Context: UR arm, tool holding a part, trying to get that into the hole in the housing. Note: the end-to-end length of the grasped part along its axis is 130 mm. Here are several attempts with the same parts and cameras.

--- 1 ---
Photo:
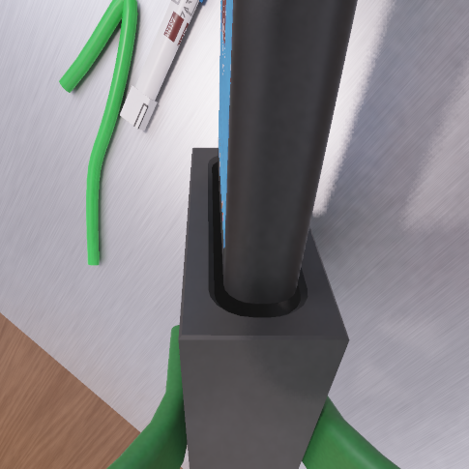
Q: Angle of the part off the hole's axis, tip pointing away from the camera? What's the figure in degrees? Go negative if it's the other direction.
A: -1

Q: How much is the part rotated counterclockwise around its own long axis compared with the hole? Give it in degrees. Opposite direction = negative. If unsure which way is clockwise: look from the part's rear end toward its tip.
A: 0

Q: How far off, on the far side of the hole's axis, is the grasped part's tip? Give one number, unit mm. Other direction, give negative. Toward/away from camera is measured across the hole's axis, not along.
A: -0.9

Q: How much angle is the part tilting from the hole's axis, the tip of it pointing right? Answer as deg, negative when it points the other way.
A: 0
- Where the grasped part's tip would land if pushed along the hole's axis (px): [248, 215]

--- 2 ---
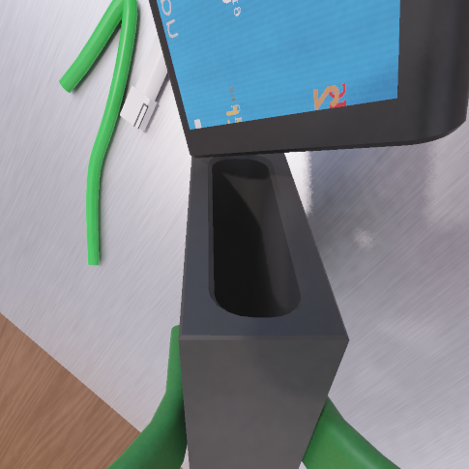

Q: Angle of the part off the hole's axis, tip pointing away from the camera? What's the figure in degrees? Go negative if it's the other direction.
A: -9

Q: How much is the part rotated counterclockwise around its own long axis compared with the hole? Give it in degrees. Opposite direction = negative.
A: 41

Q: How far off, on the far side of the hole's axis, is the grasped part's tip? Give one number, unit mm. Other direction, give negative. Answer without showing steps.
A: 4.9

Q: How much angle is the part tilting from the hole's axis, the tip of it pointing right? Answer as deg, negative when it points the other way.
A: 17
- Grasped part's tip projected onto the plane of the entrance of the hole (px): [284, 203]

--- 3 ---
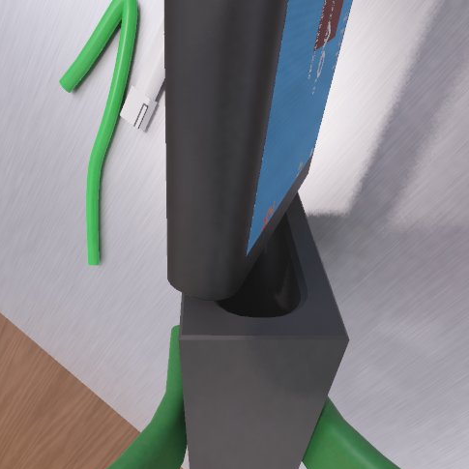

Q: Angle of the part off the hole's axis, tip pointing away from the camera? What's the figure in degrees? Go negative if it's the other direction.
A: -1

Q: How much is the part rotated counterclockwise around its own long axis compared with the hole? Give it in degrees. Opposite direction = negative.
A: -23

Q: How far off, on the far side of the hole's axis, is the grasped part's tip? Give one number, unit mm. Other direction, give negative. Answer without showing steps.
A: -2.7

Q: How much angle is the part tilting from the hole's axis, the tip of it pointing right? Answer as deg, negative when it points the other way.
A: -4
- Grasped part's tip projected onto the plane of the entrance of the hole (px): [252, 221]
